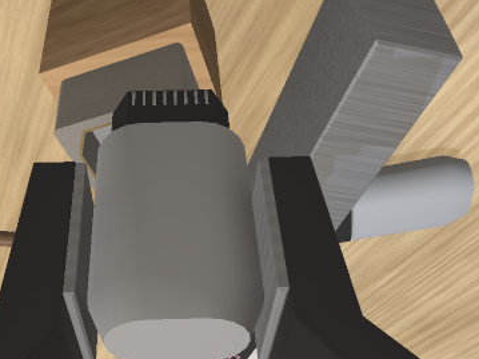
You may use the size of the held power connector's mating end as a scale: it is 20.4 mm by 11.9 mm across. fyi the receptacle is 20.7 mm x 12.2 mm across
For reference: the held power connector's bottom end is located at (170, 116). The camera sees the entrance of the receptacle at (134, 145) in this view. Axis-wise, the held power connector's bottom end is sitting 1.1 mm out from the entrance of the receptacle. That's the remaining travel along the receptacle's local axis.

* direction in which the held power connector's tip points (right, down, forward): [-0.02, -0.83, 0.56]
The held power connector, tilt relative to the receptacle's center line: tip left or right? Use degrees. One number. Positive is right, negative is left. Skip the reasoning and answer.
0
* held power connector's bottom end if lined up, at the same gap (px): (133, 149)
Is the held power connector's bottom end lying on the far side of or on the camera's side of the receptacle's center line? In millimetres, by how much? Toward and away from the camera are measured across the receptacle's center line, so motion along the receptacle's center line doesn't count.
camera's side, 7.9 mm
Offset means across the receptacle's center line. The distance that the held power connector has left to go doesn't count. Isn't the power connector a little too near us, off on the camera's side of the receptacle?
Yes
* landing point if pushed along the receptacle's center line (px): (170, 112)
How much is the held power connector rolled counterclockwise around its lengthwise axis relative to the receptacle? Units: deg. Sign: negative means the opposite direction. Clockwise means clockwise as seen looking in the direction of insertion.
-19
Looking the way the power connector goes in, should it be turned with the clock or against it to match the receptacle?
Against it
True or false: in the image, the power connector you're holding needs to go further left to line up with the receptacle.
True
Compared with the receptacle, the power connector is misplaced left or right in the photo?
Right
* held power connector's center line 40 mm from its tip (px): (176, 309)
